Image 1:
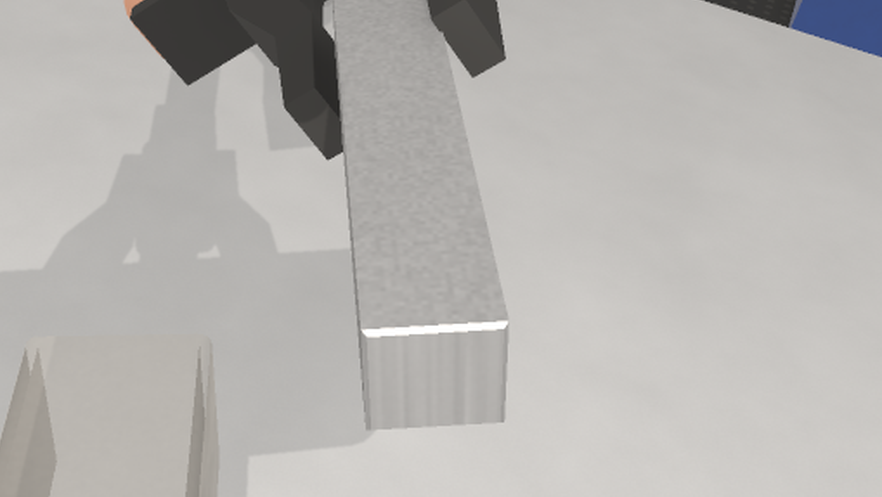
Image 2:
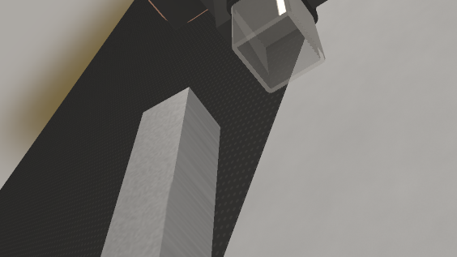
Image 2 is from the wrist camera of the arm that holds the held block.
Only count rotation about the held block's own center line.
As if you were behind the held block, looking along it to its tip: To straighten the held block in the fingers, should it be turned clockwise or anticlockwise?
Clockwise
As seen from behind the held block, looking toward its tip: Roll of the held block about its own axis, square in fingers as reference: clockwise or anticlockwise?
Anticlockwise
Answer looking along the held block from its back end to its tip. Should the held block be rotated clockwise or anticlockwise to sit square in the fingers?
Clockwise
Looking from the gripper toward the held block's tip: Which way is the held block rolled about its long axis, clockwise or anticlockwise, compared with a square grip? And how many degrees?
31° anticlockwise
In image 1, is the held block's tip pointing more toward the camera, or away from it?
Toward
